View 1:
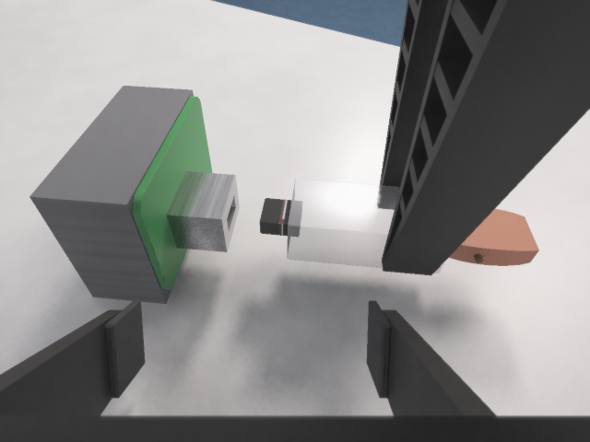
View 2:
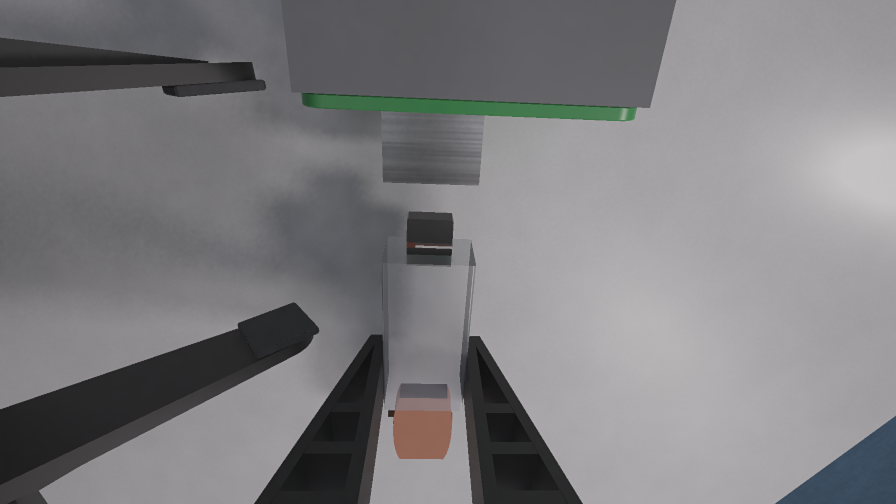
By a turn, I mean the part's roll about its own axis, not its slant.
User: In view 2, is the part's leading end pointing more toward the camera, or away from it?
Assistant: toward
